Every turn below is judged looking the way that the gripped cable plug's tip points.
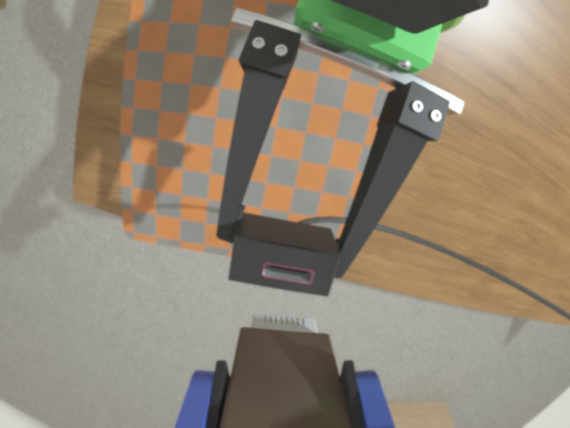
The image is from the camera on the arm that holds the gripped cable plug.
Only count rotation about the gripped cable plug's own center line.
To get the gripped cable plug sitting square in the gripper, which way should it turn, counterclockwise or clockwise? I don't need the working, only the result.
Counterclockwise
